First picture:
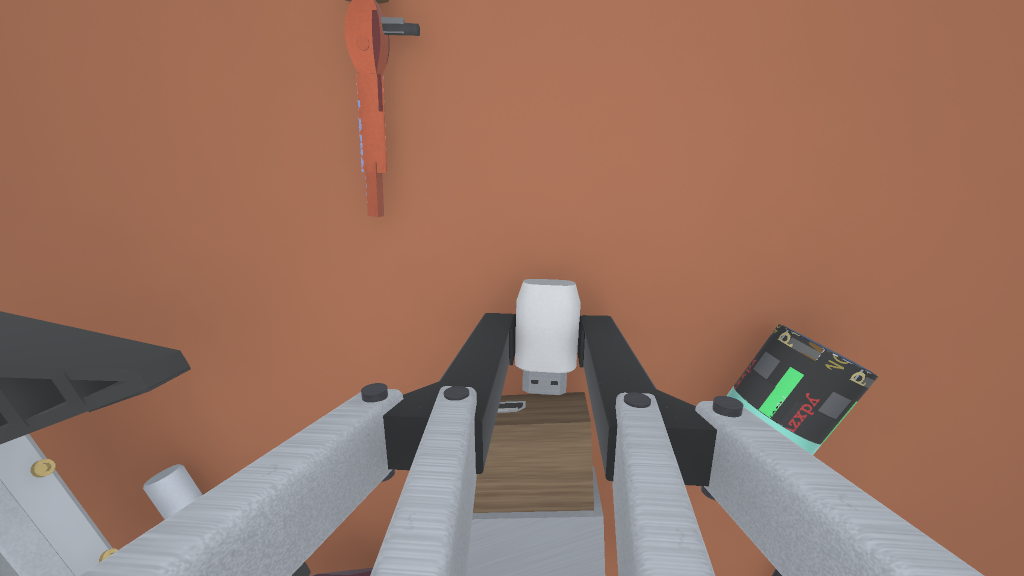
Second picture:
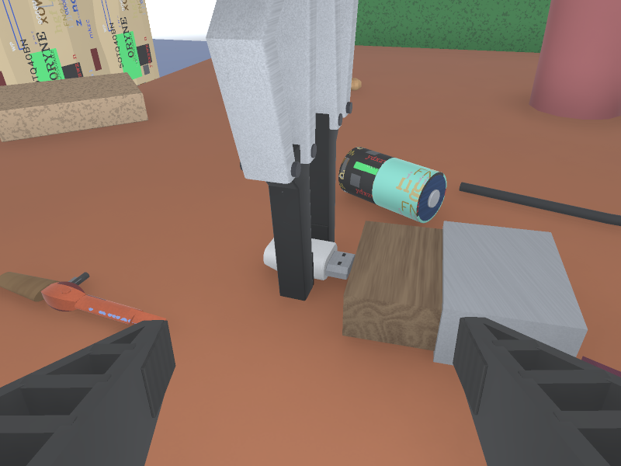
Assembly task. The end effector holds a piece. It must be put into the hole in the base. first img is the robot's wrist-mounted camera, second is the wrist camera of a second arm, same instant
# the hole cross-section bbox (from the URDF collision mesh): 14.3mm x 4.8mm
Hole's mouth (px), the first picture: (500, 407)
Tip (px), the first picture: (544, 391)
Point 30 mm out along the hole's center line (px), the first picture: (491, 317)
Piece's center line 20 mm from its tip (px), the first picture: (546, 332)
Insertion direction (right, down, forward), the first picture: [0.08, 0.96, 0.26]
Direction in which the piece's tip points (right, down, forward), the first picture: [-0.03, 0.97, 0.26]
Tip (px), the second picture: (351, 265)
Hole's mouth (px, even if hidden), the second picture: (353, 280)
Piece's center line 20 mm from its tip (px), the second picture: (305, 256)
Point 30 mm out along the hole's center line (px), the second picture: (277, 269)
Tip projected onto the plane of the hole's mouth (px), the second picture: (359, 266)
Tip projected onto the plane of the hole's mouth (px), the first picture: (544, 399)
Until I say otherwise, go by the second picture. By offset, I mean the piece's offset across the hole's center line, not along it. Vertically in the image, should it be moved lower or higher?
Lower
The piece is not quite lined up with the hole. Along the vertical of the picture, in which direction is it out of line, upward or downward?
Upward
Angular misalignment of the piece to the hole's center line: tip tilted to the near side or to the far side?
Near side
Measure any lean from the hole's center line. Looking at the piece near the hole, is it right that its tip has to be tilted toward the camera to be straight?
No
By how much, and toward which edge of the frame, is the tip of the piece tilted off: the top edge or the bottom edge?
3.2° toward the bottom edge
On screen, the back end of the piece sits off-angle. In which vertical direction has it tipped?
Up
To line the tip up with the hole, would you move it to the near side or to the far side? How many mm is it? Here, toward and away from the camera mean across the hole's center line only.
Near side, 13.4 mm
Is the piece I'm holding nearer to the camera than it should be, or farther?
It's farther than it should be.
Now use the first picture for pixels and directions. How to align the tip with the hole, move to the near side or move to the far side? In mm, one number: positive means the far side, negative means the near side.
-2.2
